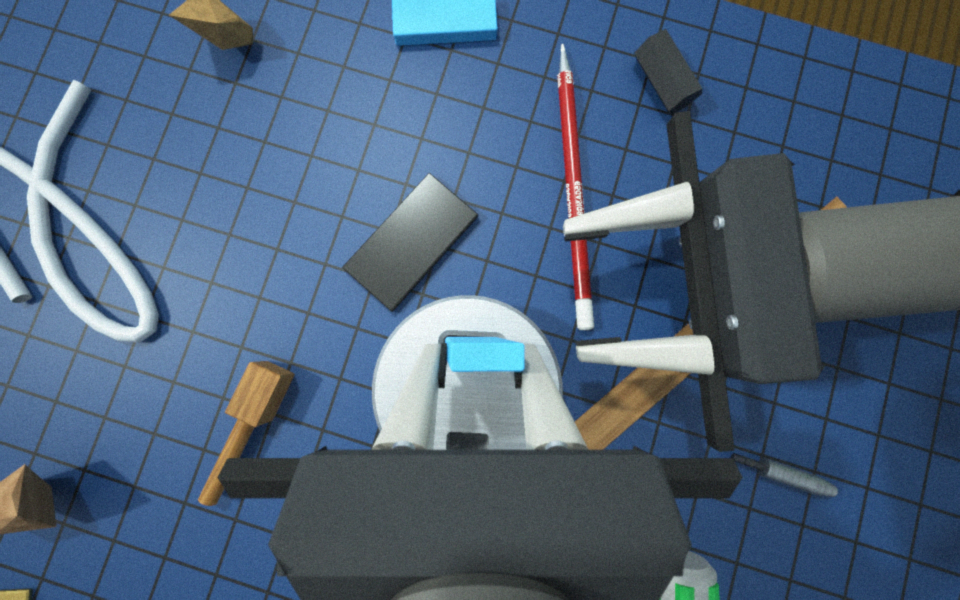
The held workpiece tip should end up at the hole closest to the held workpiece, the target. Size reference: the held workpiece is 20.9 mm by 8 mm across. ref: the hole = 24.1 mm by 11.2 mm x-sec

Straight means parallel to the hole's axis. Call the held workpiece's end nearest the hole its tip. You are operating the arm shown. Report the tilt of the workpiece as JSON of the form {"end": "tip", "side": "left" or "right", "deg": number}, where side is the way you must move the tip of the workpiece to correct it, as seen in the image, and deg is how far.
{"end": "tip", "side": "right", "deg": 6}

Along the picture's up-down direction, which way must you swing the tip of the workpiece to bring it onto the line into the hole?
Downward

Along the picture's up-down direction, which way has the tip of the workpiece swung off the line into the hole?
Upward

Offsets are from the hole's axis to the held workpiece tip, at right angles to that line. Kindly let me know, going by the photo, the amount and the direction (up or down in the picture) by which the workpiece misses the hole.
Up, 1.0 mm

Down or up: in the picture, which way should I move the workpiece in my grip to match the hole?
down

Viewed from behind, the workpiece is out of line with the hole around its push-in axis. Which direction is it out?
Counterclockwise

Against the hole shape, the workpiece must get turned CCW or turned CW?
CW

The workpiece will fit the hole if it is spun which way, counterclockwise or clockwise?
clockwise
